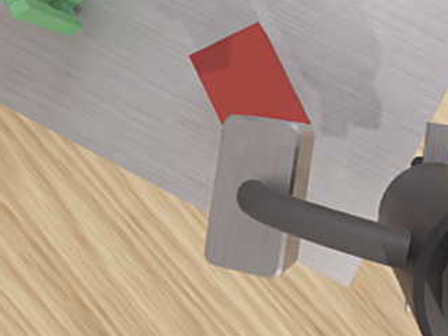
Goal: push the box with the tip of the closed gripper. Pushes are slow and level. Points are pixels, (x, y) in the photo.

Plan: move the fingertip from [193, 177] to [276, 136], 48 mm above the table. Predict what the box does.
It slides, and turns counterclockwise by about 40° (seen from above).
